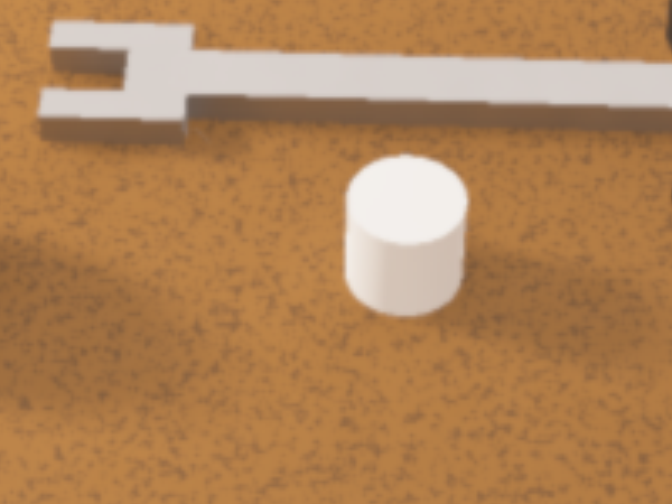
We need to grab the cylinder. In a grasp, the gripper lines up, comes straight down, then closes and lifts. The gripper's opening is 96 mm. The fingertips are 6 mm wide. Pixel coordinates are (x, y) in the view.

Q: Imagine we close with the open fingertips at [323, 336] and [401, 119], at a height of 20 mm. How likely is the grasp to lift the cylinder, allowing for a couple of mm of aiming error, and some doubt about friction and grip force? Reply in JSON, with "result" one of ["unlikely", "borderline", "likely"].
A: {"result": "borderline"}
